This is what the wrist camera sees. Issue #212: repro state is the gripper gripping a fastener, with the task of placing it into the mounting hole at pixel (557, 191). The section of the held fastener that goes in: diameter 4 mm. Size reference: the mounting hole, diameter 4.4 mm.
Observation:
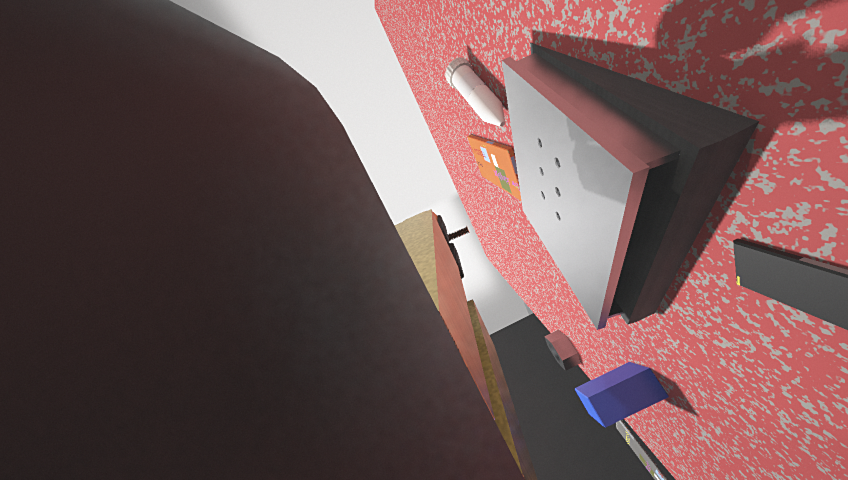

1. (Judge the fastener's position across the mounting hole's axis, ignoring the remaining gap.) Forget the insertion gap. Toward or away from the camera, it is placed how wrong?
Too much toward the camera
